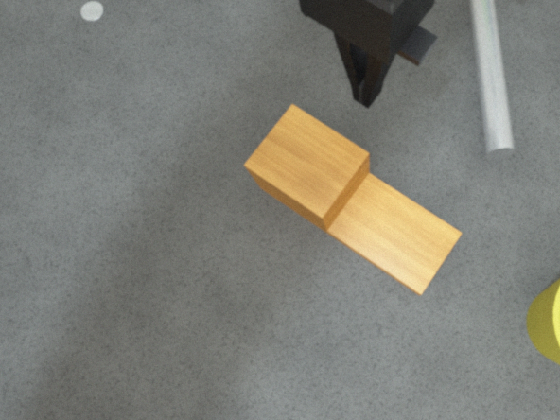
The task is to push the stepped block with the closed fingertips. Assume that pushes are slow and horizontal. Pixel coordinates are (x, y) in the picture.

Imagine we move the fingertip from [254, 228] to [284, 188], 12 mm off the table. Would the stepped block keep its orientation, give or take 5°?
No
